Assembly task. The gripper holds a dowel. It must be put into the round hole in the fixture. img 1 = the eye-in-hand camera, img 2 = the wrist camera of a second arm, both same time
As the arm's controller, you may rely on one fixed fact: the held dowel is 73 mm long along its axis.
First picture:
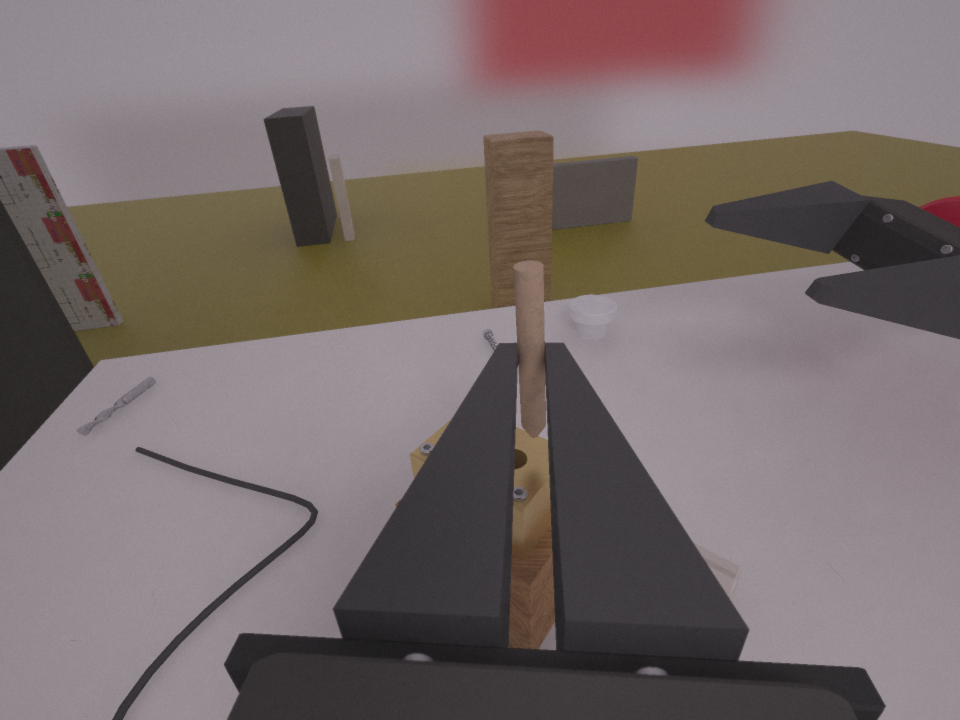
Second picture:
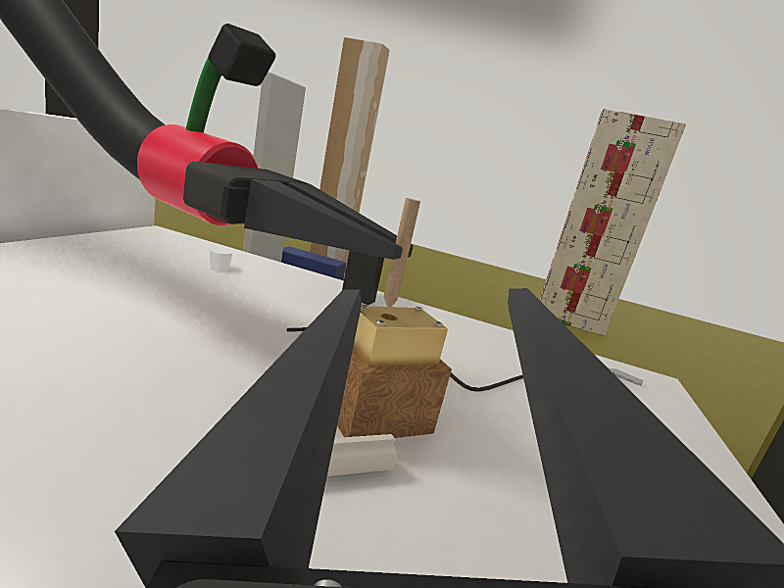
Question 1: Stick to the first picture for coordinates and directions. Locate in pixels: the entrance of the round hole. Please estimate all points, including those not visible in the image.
(512, 458)
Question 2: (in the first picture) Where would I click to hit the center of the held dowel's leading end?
(534, 435)
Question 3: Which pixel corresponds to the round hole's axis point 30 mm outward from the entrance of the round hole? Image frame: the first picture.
(510, 400)
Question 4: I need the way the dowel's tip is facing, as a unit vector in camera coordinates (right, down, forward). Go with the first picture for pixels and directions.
[0.08, 0.84, 0.54]
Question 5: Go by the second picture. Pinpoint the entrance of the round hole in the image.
(389, 317)
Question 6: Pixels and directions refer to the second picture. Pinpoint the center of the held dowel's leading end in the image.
(388, 306)
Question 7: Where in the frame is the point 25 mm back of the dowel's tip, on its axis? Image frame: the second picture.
(396, 270)
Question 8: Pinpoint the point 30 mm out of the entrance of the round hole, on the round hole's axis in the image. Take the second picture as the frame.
(398, 276)
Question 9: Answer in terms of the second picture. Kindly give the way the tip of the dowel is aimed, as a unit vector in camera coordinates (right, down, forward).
[-0.21, 0.94, 0.28]
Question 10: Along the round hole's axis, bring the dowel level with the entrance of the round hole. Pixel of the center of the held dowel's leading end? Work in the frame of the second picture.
(385, 320)
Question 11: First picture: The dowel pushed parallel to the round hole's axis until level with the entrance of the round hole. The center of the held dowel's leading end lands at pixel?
(534, 454)
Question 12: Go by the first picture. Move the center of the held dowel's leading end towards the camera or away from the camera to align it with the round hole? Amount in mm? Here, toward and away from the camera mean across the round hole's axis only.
2.3 mm towards
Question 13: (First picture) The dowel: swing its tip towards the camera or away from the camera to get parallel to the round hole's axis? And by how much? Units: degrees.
1° towards
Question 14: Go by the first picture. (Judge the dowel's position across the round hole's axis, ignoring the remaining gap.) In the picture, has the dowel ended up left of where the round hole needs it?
No
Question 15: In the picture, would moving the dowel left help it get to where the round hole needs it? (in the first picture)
Yes
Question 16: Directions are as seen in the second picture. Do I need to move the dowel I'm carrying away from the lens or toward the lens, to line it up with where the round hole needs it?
I need to move it away from the lens.
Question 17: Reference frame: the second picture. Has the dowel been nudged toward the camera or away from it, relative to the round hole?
Toward it
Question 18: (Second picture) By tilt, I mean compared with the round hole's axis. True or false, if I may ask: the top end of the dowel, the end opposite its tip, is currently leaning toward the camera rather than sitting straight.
False
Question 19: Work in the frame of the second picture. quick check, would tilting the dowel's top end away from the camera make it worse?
yes
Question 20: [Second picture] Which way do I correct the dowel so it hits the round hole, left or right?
right
